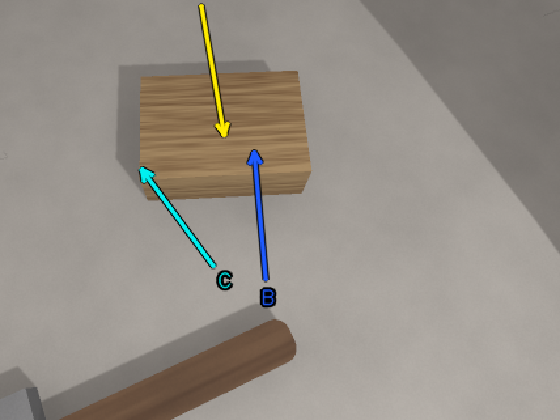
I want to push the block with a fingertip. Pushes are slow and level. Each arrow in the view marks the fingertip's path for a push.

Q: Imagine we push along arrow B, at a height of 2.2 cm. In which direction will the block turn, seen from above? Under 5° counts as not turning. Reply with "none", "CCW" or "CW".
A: CCW
